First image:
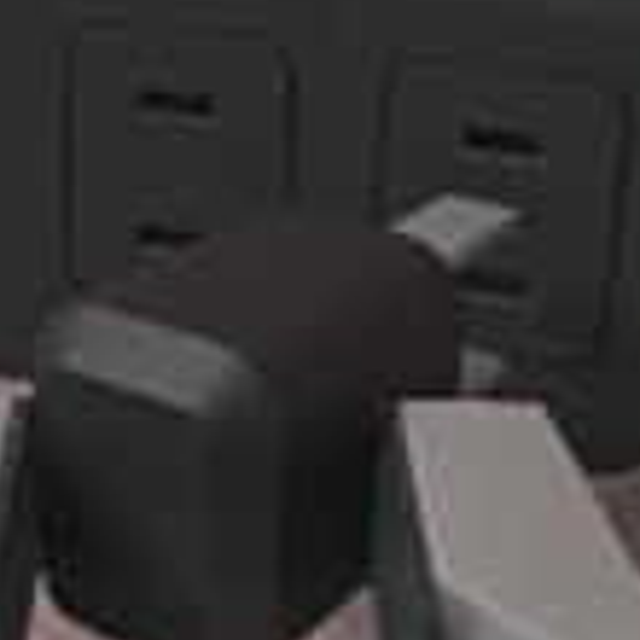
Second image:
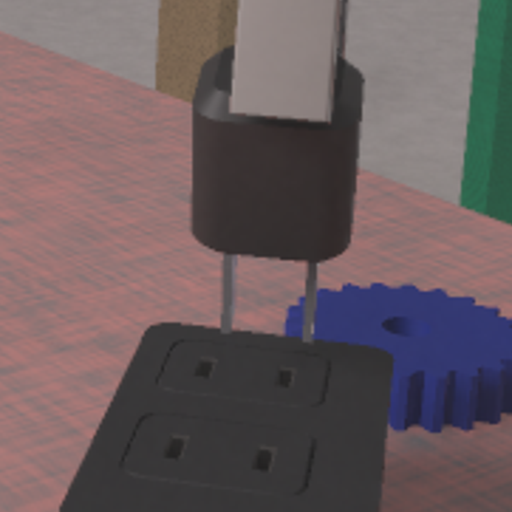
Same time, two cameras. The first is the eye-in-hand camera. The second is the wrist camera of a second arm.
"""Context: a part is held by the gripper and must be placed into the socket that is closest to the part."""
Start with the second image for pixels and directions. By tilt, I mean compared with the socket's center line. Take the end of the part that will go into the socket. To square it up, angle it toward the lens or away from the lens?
Toward the lens
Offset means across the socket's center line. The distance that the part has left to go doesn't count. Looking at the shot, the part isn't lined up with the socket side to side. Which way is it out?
Right
